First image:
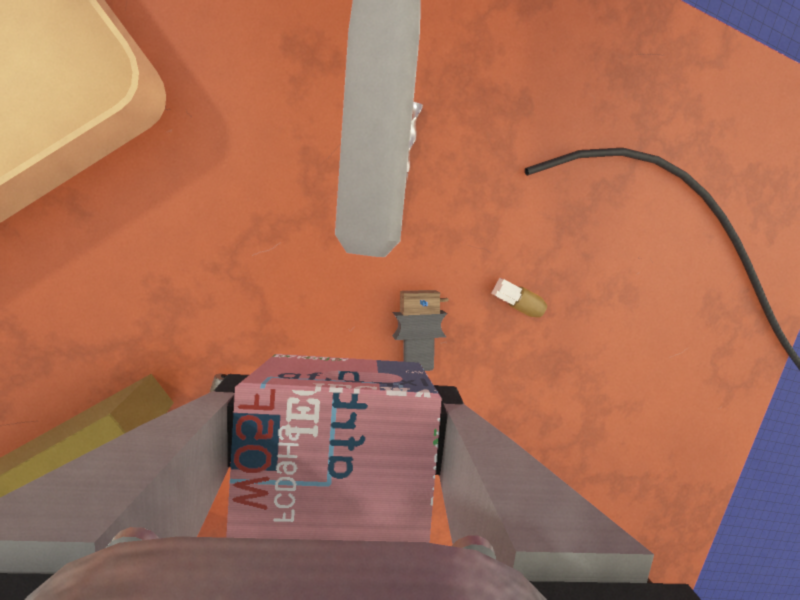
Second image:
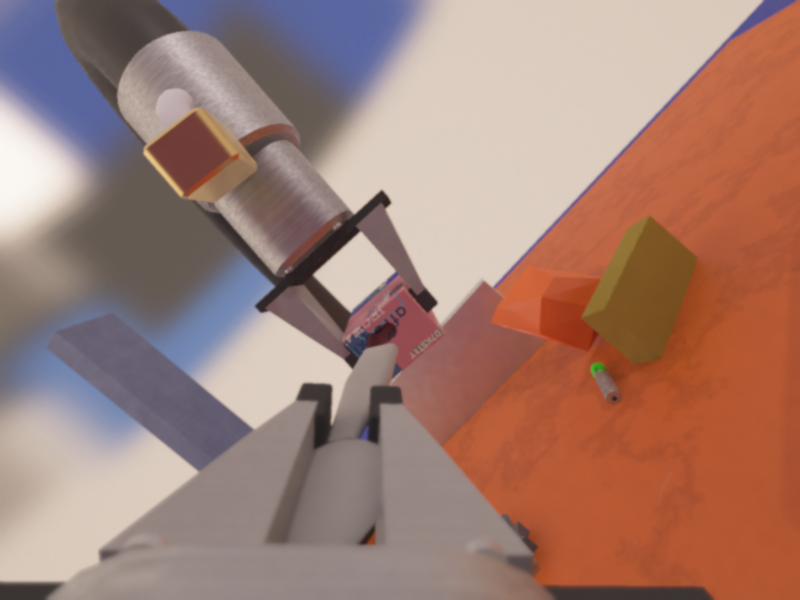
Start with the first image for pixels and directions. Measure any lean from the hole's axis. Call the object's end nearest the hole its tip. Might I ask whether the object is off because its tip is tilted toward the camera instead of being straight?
No

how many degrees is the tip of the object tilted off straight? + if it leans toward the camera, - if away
-7°

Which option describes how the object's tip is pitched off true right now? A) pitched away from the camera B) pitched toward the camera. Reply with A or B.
A

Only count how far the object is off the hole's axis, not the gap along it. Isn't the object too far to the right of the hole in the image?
No

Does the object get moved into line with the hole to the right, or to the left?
right

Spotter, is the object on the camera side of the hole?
Yes

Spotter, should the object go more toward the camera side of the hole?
No
